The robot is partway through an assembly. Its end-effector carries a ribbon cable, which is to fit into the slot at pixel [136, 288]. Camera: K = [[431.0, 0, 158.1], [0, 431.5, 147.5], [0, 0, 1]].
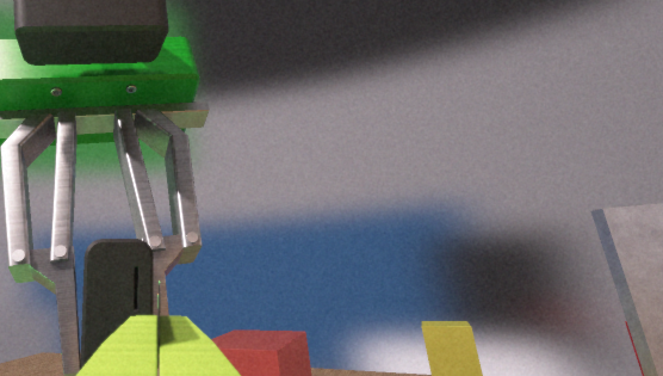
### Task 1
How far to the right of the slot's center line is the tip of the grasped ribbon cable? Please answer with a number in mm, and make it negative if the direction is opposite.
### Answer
7
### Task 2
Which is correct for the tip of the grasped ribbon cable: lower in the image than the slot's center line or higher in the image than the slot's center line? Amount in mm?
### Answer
lower, 4 mm
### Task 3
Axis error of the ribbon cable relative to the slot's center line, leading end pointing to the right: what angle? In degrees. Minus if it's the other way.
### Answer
7
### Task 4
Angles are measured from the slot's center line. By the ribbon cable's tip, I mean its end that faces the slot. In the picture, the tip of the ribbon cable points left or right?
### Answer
right
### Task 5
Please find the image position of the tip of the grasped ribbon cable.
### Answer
(158, 300)
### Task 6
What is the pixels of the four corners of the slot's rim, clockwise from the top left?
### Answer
(134, 267), (138, 267), (137, 309), (134, 309)
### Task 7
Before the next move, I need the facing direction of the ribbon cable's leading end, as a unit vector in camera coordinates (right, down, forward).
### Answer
[0.00, 0.21, 0.98]
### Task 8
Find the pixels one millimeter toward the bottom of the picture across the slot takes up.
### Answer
3.0
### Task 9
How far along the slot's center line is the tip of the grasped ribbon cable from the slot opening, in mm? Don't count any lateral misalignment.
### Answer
Unclear from nearly end-on: about 0 to 10 mm. A look from the side would help.
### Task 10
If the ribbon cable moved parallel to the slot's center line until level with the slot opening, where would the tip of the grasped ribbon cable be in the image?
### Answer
(156, 298)
